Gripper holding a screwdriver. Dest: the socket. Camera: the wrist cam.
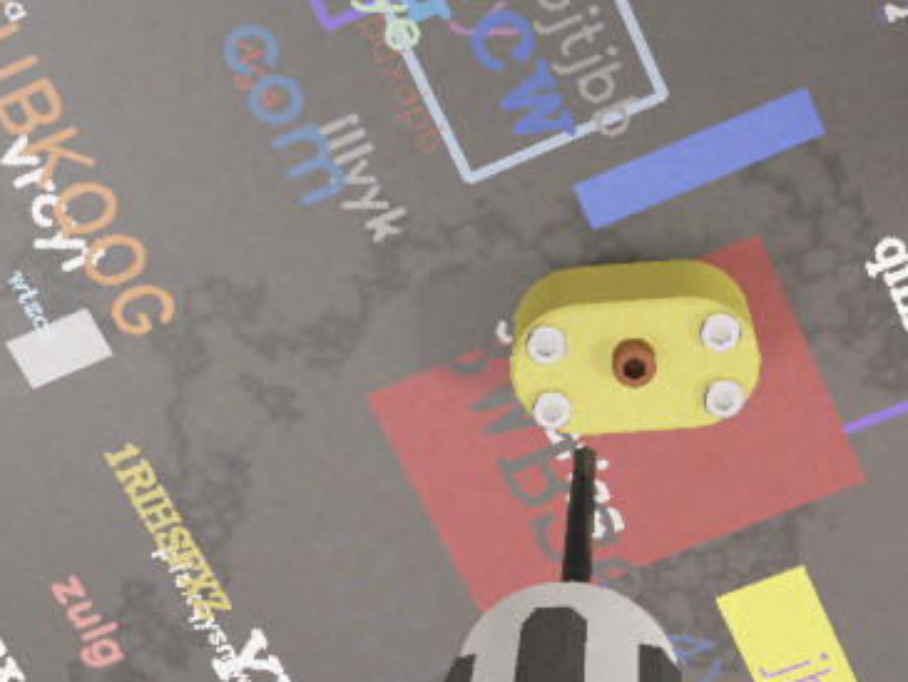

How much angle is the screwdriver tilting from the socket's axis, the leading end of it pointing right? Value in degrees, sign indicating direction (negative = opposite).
1.7
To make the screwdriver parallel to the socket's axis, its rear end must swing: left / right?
Right
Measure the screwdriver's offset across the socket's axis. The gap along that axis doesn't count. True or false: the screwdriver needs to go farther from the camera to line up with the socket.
True
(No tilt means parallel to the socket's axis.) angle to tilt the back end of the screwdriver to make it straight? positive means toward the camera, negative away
-6.1°
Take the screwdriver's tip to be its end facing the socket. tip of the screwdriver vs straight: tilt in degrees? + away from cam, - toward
+6.1°
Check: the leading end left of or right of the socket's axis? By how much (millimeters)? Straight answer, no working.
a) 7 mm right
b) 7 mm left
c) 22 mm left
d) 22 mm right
b
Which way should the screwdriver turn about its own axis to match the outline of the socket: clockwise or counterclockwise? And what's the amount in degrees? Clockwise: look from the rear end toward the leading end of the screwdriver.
Can't tell exactly from this view: probably between 4.0° clockwise and 25.0° counterclockwise. I'd look again from closer, or from another side.
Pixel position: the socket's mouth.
(634, 369)
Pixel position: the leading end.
(585, 456)
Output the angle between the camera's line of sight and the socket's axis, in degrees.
24.4°
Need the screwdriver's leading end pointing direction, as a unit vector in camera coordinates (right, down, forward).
[0.07, -0.24, 0.97]
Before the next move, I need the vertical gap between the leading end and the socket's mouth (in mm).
35 mm
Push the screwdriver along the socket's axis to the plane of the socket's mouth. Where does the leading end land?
(583, 340)
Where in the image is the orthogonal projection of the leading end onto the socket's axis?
(644, 488)
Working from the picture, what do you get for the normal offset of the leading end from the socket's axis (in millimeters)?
8 mm
